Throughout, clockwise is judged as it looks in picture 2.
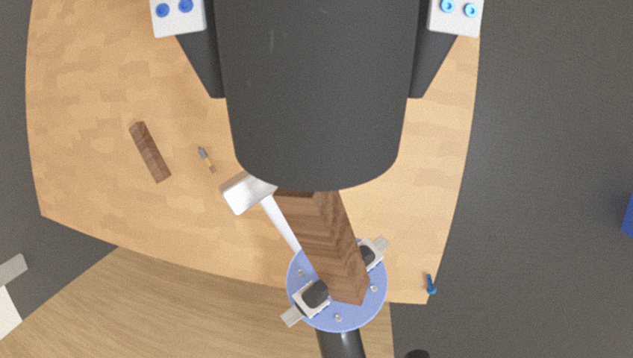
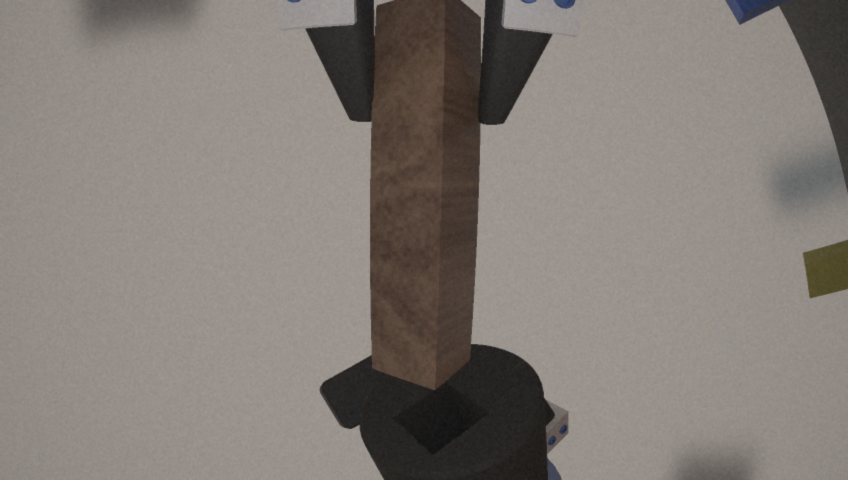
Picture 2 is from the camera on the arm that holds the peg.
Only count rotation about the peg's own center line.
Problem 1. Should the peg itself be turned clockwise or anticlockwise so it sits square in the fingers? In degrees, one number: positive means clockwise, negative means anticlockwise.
-32
